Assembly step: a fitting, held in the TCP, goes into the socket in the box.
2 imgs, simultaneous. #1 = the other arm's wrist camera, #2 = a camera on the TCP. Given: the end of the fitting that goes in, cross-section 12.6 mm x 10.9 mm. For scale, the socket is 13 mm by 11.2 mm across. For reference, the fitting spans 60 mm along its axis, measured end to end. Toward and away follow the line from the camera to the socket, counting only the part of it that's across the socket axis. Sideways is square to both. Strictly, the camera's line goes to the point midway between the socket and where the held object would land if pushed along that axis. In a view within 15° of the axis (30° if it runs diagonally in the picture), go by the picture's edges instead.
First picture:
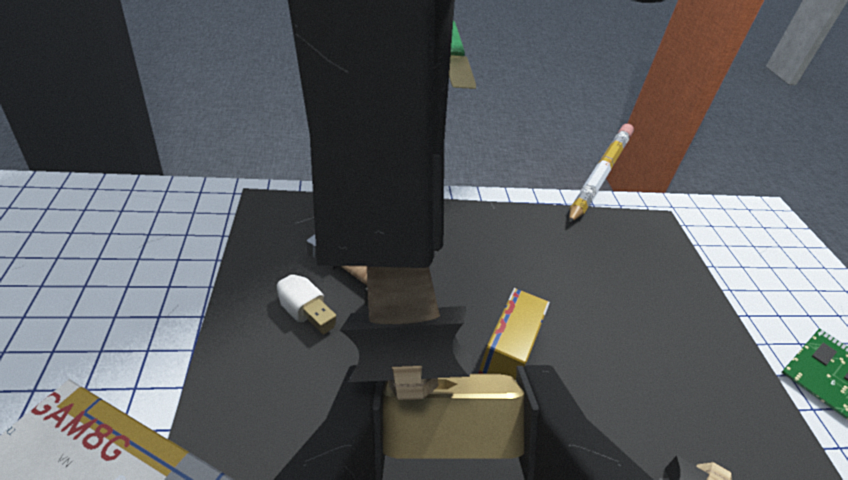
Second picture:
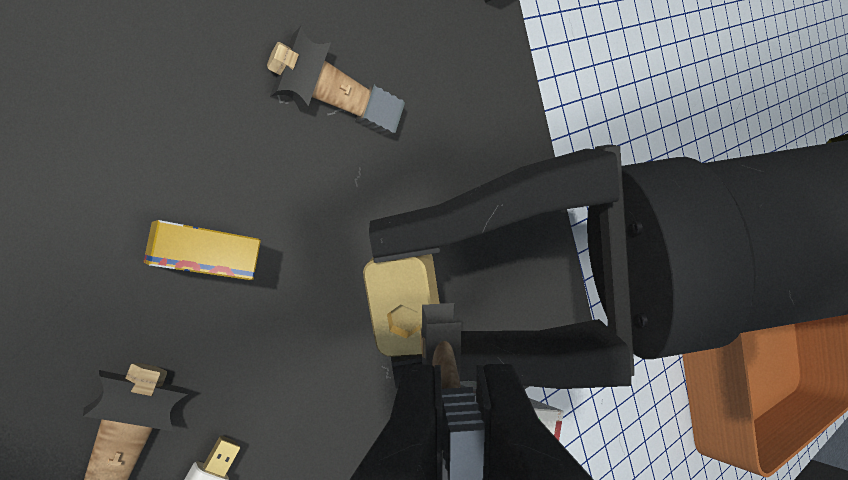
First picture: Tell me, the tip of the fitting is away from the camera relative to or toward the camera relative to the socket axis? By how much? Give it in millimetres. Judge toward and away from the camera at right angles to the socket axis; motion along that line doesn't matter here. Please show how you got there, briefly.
The first picture: tip at (413, 388), socket at (434, 384)
The second picture: tip at (435, 335), socket at (403, 321)
Let g be the gap along the axis, d the offset away from the first picture's camera, and s the offset to the right in the first picture
s ≈ -5.4 mm
In the first picture it looks -1.1 mm out along the axis: 0.97 g + 0.24 d = -1.1
In the second picture it looks 12.2 mm across the axis (right is positive): -0.83 d - 0.56 s = 12.2
Solving: g = 1.6 mm, d = -11.1 mm
Answer: Toward, 11.1 mm
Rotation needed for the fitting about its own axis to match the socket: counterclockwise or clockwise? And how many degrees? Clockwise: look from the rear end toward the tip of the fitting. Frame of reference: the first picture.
Counterclockwise, 8 deg
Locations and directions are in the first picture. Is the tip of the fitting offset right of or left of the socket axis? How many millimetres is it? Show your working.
Tip at (413, 388), socket at (434, 384)
Gap along the axis ≈ 1.7 mm
Pushed straight in, it lands at (413, 395)
Its miss has a component of 20.5 px left
Scale that way ≈ 3.84 px/mm
Offset = 20.5 / 3.84 = 5.3 mm
Answer: Left, 5.3 mm
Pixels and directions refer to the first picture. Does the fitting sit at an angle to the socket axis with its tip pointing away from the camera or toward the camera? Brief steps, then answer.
If it were straight, the fitting would be seen about 75° from end-on
It's seen about 61° from end-on
Its rear end leans 75 - 61 = 14° toward the camera, so its tip points away from the camera
Answer: Away
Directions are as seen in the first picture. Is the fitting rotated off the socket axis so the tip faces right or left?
Right
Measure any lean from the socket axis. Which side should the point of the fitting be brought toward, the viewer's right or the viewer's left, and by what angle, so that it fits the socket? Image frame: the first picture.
The viewer's left, 7°
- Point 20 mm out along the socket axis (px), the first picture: (434, 310)
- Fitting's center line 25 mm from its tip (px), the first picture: (401, 294)
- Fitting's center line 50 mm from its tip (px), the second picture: (460, 430)
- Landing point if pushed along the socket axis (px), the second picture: (436, 333)
